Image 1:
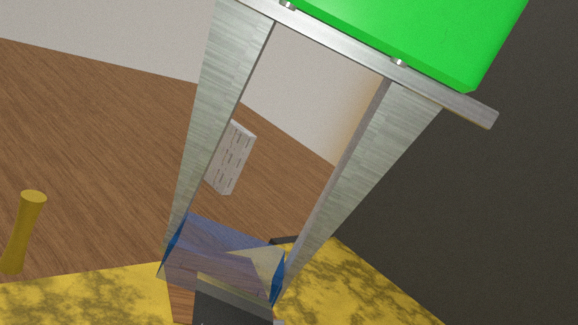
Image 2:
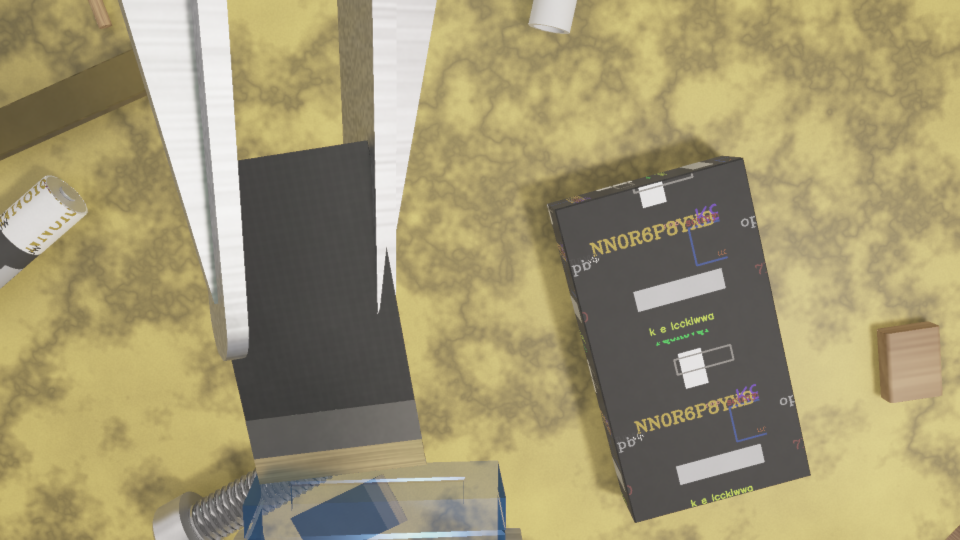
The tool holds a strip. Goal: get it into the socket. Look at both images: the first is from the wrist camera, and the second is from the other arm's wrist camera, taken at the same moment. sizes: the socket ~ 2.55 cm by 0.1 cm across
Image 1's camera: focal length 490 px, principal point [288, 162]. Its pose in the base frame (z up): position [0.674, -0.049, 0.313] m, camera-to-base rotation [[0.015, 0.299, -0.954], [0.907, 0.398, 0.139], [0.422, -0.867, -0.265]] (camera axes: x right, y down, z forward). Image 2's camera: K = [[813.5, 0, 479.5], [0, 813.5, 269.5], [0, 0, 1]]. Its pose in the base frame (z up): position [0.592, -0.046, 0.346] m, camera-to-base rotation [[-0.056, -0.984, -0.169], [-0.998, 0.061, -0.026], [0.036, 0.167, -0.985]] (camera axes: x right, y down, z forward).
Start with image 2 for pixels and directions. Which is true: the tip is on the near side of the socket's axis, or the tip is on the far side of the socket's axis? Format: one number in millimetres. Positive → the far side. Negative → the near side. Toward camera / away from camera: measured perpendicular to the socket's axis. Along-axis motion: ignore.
-1.1
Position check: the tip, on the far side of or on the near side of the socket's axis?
Near side
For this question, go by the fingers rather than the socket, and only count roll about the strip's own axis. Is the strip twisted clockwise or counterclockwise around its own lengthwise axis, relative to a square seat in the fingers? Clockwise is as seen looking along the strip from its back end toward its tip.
Clockwise
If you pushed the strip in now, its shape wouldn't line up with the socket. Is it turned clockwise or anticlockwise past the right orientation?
It's turned clockwise past it.
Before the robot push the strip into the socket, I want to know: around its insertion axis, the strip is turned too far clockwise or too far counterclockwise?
Too far clockwise
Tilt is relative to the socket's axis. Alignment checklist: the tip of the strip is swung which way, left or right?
right
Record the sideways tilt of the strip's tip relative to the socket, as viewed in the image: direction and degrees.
Right, 9°
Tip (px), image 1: [234, 287]
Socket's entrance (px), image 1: [218, 282]
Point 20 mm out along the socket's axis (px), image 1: [206, 318]
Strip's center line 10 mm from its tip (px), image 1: [235, 307]
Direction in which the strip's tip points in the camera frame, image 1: [-0.12, -0.30, 0.95]
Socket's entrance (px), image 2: [378, 481]
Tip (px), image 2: [342, 473]
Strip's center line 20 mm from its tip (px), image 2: [315, 343]
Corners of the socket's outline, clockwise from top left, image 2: [292, 482], [463, 477], [463, 480], [290, 485]
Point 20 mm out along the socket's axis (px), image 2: [375, 352]
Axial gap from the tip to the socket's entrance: 2.1 mm
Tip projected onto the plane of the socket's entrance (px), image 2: [342, 487]
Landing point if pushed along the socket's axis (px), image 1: [235, 284]
